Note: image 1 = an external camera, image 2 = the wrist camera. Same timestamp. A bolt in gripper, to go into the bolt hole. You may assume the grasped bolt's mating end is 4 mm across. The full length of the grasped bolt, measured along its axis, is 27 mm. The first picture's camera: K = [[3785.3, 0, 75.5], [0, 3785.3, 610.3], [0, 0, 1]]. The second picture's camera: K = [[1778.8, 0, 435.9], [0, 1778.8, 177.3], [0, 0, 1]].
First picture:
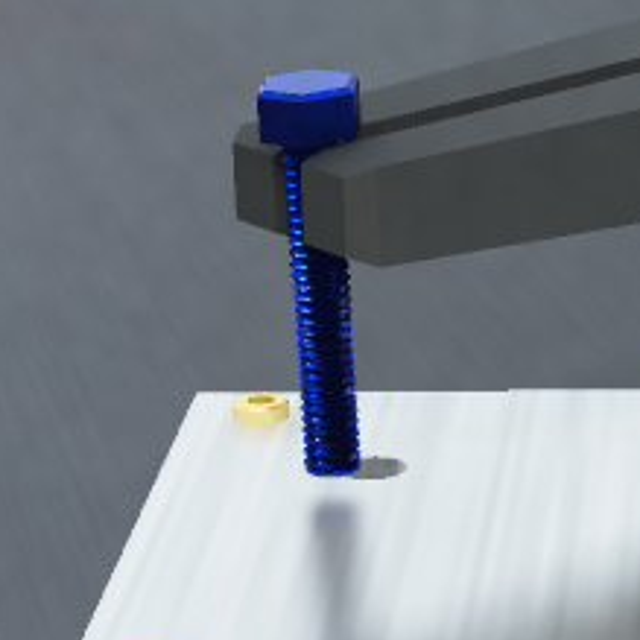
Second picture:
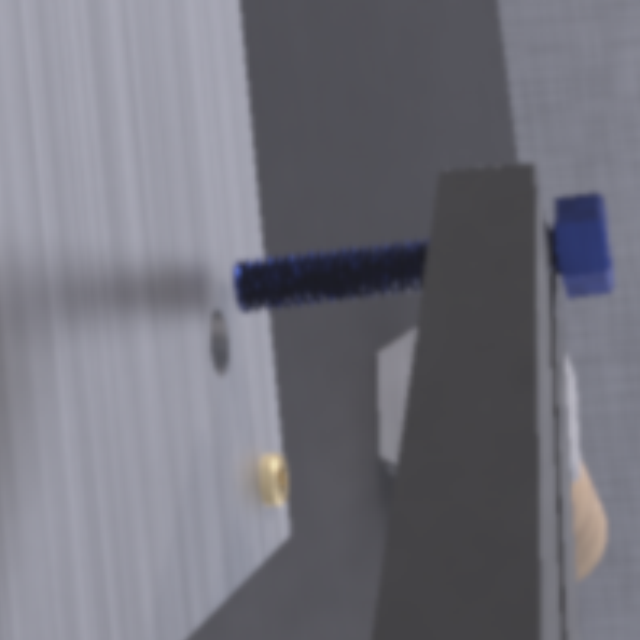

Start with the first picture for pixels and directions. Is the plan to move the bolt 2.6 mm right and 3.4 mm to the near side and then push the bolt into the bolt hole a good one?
No. That move goes the wrong way. Move the bolt 2.6 mm right and 3.4 mm to the far side. Then push it straight in.
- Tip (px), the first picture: [333, 468]
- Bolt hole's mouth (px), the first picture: [371, 468]
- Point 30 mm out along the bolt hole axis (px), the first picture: [356, 33]
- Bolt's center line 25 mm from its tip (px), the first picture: [309, 108]
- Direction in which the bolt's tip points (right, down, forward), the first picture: [0.09, 0.92, 0.38]
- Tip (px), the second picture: [239, 286]
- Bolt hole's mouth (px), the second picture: [219, 343]
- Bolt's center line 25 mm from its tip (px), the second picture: [584, 245]
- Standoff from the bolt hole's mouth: 1.2 mm
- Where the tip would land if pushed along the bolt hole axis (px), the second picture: [222, 288]
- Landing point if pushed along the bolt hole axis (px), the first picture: [333, 486]
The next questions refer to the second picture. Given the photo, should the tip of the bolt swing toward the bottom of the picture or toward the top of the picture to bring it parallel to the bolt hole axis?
Up
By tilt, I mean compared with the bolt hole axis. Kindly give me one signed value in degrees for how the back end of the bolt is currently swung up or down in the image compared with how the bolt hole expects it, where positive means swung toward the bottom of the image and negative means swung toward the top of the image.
-2°
